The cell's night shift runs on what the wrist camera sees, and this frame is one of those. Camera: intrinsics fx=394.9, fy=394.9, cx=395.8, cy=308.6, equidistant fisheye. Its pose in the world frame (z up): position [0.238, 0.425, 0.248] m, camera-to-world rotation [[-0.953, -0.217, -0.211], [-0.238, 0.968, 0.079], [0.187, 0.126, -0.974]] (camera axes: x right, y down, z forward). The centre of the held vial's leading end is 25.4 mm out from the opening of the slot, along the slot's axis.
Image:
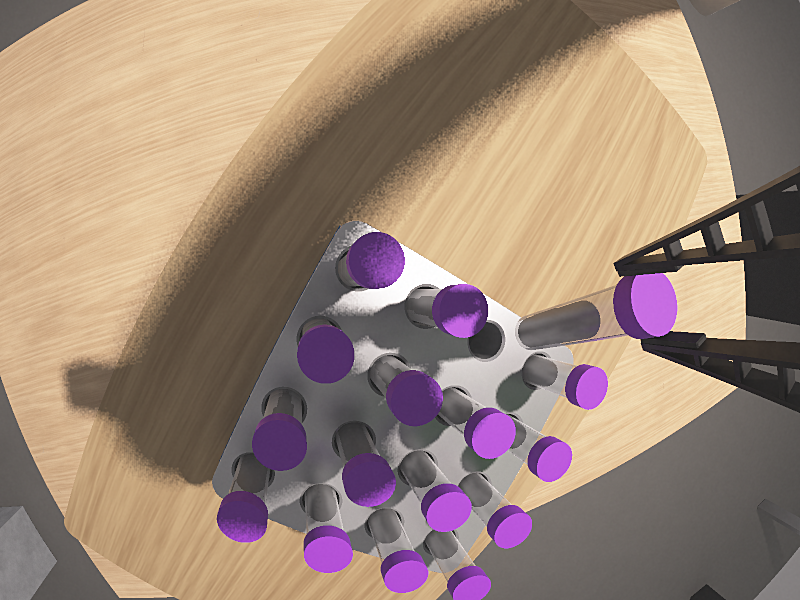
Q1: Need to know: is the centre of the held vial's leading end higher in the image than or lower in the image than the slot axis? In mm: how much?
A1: 9.2 mm higher
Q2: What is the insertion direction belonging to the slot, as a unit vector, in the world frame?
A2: [0.03, 0.09, -1.00]
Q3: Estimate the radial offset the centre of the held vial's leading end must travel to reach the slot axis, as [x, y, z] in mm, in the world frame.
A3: [10.0, 9.1, 1.1]
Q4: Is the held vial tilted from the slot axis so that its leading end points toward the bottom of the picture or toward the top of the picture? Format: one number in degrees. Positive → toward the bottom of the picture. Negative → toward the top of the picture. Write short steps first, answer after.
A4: Leading end at [529, 332]
50 mm back along its center line: [585, 319]
If it were straight, that would be at [595, 344]
The difference has a component of 22.4 px toward the top of the picture
At about 2.53 px/mm, that's 22.4 / 2.53 = 8.9 mm
Its rear end leans asin(8.9 / 50) = 10° that way, so its leading end points toward the bottom of the picture
Answer: 10
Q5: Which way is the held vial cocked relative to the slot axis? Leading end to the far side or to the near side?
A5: far side
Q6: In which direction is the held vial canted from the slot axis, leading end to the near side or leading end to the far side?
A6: far side
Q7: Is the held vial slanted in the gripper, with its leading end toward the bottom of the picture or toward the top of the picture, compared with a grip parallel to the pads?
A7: down
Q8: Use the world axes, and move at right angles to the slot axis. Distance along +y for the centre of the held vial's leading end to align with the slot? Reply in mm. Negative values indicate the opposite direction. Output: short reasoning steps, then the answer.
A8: Move toward the bottom of the picture ≈ 9.2 mm, along [0.00, 1.00, 0.09]
Move to the far side ≈ -10.0 mm, along [-1.00, 0.00, -0.03]
y: 9.2 × 1.0 + -10.0 × 0.0 = 9.2 mm
Answer: 9.2
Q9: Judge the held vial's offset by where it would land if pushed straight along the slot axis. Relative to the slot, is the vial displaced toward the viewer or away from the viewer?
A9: Away from the viewer
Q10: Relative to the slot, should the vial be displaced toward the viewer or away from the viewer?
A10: Toward the viewer
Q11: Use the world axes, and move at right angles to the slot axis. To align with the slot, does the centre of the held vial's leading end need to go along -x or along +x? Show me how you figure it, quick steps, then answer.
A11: Move toward the bottom of the picture ≈ 9.2 mm, along [0.00, 1.00, 0.09]
Move to the far side ≈ -10.0 mm, along [-1.00, 0.00, -0.03]
x: 9.2 × 0.0 + -10.0 × -1.0 = 10.0 mm
Answer: +x
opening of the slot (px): [486, 341]
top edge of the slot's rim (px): [490, 322]
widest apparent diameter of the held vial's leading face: 32 px
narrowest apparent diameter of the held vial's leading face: 28 px
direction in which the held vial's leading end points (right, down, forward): [-0.14, 0.16, 0.98]
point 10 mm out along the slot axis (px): [495, 343]
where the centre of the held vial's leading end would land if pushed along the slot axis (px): [505, 328]
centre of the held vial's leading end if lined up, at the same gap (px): [509, 347]
